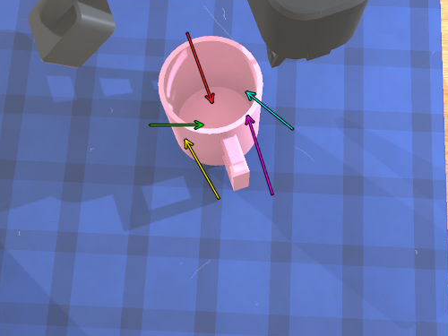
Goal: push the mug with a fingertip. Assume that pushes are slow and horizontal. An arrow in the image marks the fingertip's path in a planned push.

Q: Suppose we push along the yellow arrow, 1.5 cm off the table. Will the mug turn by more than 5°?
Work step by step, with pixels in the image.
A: The push goes from (218, 198) to (185, 140).
In the image, it goes mostly up.
The center of mass is at (216, 116). Projected to the push's height, it's at (217, 125).
The push's line passes left of the center of mass.
Pushing up, left of the center of mass, turns it clockwise.
Answer: Yes.
